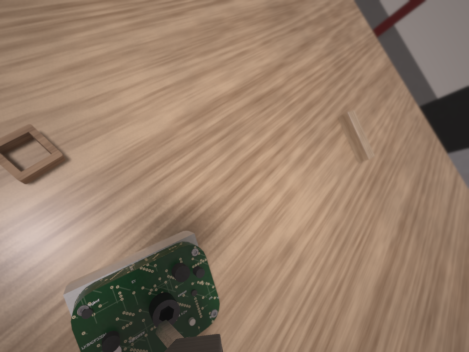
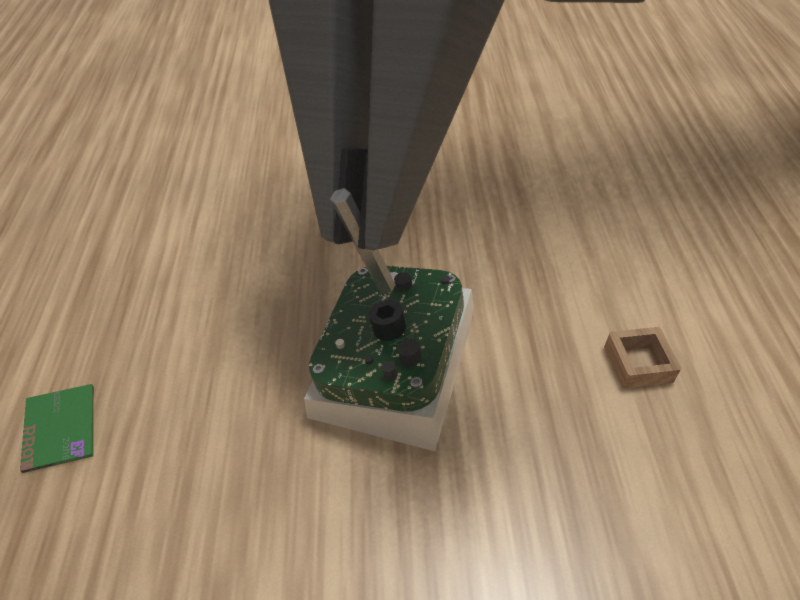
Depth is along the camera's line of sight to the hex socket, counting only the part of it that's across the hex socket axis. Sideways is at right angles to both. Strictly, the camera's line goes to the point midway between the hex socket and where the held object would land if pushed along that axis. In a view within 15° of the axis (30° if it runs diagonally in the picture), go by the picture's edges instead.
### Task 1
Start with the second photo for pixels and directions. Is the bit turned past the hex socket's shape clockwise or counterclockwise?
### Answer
clockwise

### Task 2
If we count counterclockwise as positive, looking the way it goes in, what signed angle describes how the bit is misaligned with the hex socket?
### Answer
-9.4°

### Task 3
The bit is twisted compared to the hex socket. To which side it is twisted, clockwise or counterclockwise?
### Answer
Clockwise

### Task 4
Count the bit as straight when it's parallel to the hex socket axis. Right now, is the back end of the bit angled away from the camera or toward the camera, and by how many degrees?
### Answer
Toward the camera, 6.4 degrees

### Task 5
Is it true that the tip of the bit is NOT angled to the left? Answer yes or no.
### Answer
yes

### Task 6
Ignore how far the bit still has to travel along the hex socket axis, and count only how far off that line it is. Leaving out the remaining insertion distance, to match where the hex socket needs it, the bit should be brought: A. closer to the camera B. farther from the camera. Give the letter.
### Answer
A

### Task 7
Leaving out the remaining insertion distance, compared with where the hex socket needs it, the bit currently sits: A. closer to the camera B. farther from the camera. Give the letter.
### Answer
B

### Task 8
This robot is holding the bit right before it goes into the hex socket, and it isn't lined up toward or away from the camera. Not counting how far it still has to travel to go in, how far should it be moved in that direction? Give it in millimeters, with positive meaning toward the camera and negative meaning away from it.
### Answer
+3.0 mm

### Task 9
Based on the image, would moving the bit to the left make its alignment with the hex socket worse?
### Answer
No
